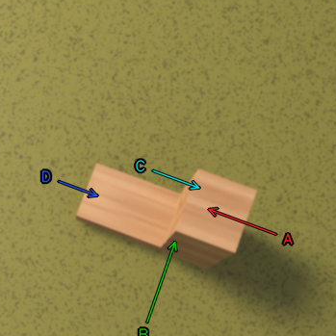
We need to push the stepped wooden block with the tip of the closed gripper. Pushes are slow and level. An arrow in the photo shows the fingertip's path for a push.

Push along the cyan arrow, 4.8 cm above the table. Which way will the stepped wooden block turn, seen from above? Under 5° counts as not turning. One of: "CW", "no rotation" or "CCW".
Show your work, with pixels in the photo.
The push goes from (152, 170) to (198, 187).
In the photo, it goes mostly right.
The center of mass is at (182, 218). Projected to the push's height, it's at (189, 211).
The push's line passes above the center of mass.
Pushing right, above the center of mass, turns it clockwise.
Answer: CW
